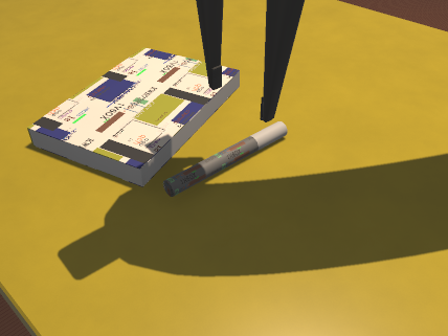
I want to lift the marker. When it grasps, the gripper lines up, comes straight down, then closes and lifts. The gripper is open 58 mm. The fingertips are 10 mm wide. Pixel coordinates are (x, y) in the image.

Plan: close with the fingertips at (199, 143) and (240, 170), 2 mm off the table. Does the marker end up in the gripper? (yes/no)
yes
